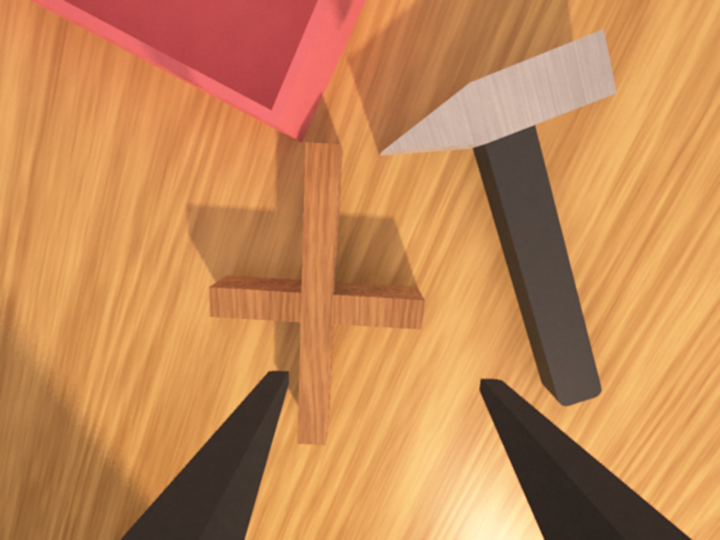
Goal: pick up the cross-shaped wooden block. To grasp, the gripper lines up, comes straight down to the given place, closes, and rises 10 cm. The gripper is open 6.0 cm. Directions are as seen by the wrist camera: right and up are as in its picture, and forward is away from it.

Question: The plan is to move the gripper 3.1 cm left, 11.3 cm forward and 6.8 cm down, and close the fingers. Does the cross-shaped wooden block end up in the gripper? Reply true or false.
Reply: false

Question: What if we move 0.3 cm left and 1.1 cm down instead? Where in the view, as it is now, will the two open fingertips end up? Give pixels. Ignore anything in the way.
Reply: [280, 410] and [471, 417]

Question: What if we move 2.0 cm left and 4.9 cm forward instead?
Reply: [264, 345] and [399, 350]
